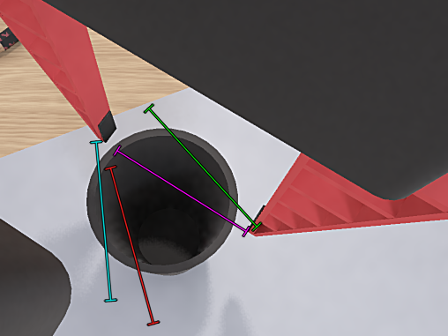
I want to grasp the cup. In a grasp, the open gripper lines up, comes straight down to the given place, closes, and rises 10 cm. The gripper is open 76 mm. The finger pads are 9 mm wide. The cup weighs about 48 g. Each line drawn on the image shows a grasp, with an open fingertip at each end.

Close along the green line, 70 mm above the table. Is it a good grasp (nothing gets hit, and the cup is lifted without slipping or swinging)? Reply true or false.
false
